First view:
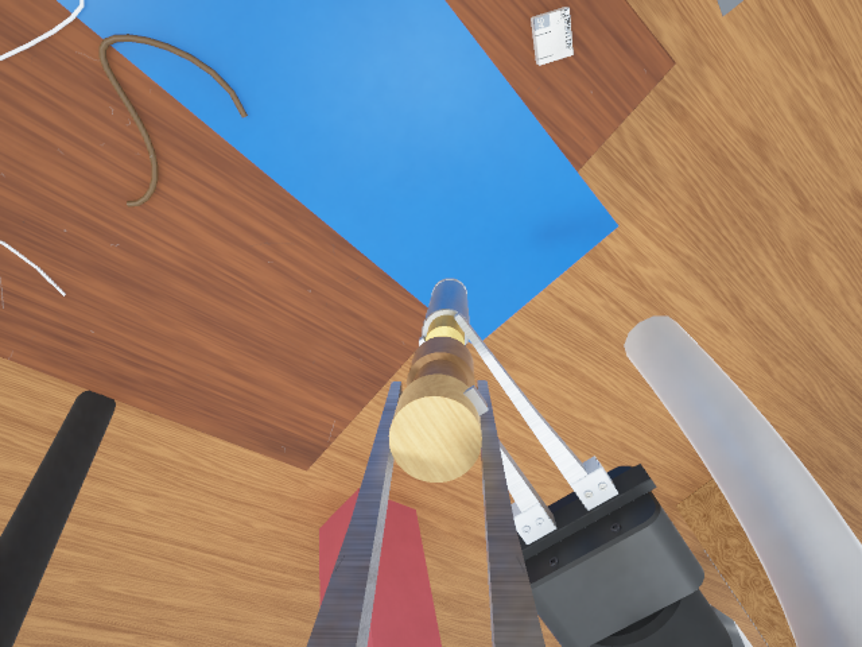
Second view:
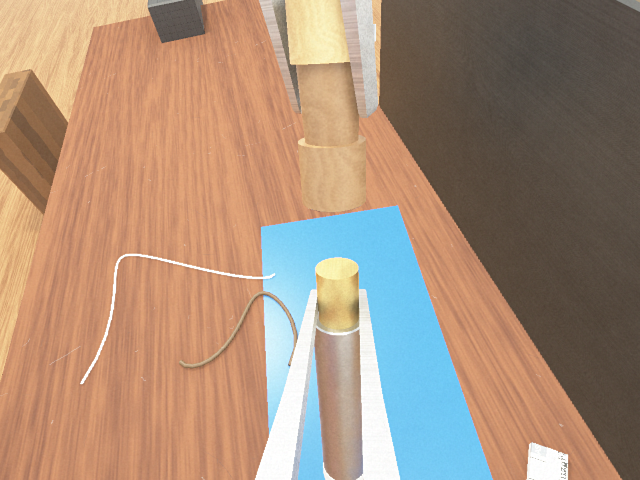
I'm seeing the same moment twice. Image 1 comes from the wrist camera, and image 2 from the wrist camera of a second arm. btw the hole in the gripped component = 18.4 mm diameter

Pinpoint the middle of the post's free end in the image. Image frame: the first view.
(444, 345)

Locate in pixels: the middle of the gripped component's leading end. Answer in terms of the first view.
(442, 365)

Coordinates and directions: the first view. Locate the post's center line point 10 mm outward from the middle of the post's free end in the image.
(444, 352)

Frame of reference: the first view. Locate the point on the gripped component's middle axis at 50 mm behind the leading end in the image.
(437, 415)

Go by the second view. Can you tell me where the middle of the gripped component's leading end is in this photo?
(334, 200)

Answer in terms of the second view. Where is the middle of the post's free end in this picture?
(336, 268)

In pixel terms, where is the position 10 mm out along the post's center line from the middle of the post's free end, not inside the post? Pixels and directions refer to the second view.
(336, 246)

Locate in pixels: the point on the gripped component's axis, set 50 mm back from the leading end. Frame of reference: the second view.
(328, 57)

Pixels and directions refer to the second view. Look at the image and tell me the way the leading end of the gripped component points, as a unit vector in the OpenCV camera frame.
[0.05, 0.90, 0.44]

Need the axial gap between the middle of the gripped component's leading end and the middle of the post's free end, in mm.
30 mm

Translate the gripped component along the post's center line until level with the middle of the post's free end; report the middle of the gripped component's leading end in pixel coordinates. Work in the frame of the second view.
(336, 268)

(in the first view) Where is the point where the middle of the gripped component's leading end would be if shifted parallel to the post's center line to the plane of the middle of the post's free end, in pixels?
(444, 345)

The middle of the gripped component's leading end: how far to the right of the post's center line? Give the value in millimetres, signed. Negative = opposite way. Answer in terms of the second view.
0
